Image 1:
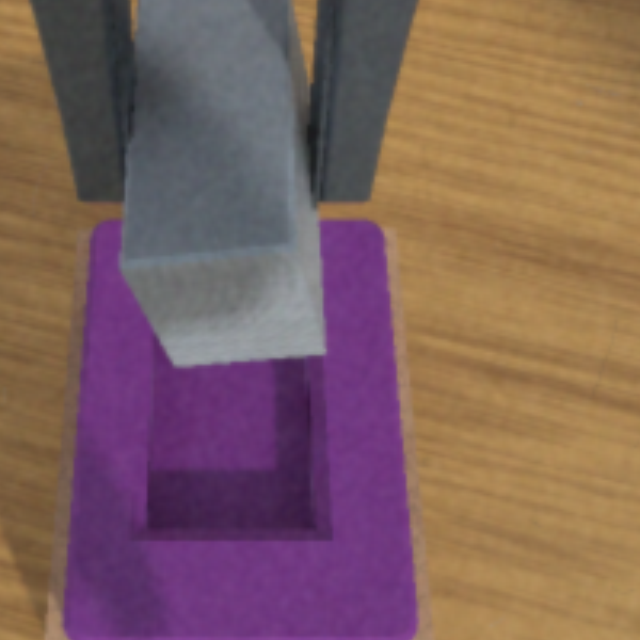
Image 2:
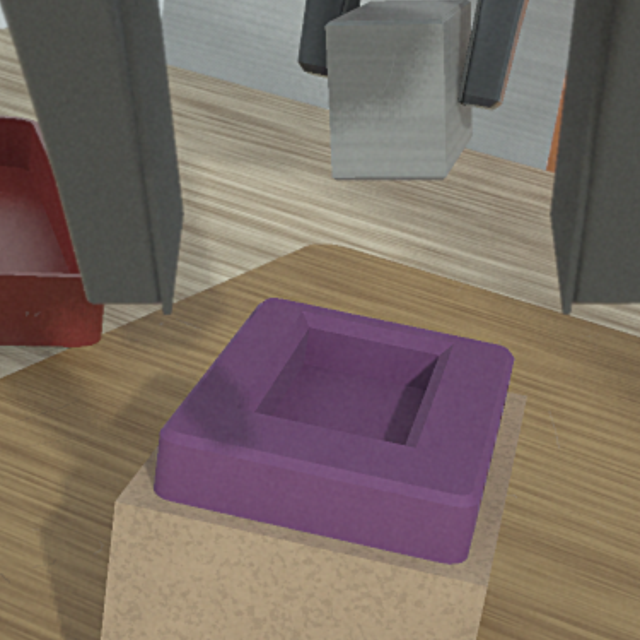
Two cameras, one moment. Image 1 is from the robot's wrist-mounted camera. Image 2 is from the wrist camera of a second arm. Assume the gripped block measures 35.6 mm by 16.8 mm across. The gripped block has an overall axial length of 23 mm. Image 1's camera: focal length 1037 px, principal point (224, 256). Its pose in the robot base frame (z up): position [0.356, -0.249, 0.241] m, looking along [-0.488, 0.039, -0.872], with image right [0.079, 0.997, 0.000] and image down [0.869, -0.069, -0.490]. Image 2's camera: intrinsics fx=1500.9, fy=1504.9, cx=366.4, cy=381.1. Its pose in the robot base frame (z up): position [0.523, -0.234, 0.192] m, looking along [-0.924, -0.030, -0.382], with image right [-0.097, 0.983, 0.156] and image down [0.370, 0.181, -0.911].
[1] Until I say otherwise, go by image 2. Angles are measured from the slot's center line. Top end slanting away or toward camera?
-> away
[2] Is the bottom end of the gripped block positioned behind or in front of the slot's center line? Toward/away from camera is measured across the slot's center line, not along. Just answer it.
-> Behind
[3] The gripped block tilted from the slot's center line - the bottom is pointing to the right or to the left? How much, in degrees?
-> 11° right
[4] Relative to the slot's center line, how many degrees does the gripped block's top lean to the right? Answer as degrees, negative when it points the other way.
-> -11
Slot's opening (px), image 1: (230, 380)
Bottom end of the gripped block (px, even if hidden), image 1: (249, 227)
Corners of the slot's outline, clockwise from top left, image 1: (154, 254), (305, 254), (317, 525), (144, 525)
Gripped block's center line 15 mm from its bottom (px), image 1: (223, 152)
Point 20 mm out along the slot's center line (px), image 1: (231, 321)
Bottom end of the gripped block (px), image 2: (406, 159)
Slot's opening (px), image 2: (353, 373)
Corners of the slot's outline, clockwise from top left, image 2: (311, 316), (441, 344), (404, 439), (252, 406)
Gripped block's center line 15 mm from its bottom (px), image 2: (404, 61)
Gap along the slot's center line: 3.50 cm
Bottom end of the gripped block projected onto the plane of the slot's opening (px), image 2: (371, 364)
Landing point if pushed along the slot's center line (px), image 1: (244, 348)
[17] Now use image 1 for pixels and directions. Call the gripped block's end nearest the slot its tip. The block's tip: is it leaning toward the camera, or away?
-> toward
